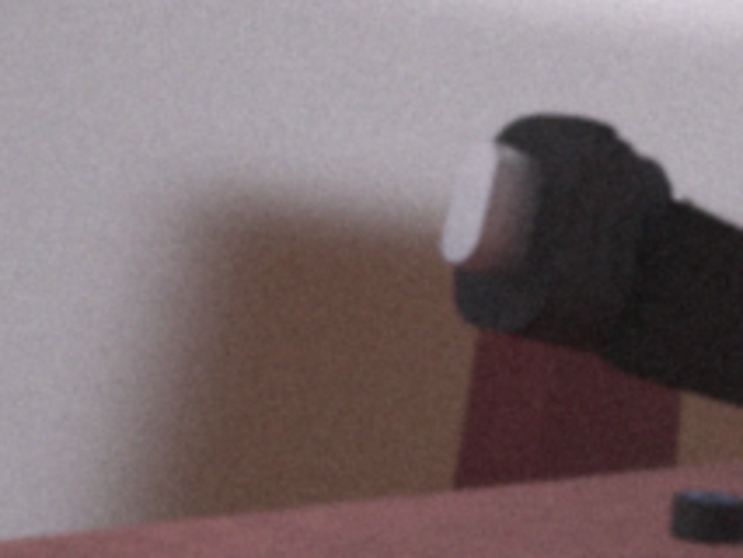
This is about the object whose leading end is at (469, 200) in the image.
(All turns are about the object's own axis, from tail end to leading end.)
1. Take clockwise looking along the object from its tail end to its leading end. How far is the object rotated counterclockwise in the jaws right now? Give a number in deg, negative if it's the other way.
-17
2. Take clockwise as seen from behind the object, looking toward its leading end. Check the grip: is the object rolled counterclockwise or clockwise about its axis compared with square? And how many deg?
17° clockwise
